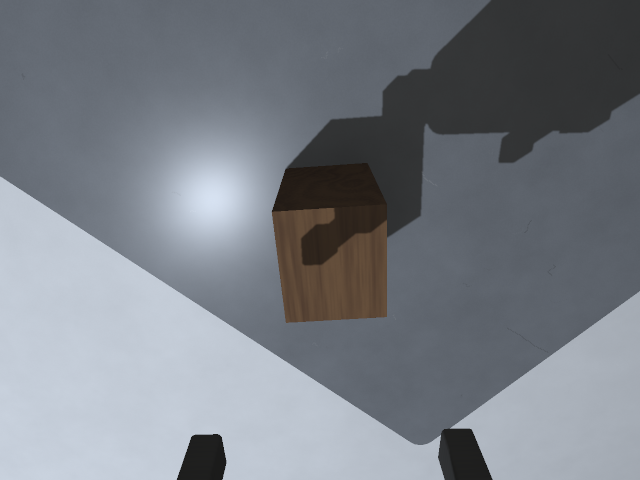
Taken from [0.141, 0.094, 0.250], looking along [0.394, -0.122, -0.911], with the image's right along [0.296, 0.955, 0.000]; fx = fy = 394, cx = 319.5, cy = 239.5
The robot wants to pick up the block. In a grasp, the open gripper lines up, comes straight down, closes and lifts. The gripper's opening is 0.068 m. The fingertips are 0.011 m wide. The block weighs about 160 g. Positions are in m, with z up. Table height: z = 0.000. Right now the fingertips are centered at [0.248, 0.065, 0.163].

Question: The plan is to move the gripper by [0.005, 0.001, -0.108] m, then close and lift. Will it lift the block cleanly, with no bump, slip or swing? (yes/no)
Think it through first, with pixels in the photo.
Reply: Open fingertips: [271, 285] and [391, 282]
Their height above the table: 0.056 m
Way in: clear.
The fingers overlap it by 0.025 m from their tips.
Width at the pads: 0.052 m
Once gripped, the pads press on it head-on.
Weight: about 160 g
Center of mass: [330, 234], 0.024 m horizontally from the middle of where it's gripped
The pads can hold that.
Answer: yes

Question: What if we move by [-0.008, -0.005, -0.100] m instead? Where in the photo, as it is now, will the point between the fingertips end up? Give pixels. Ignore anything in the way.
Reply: [314, 274]
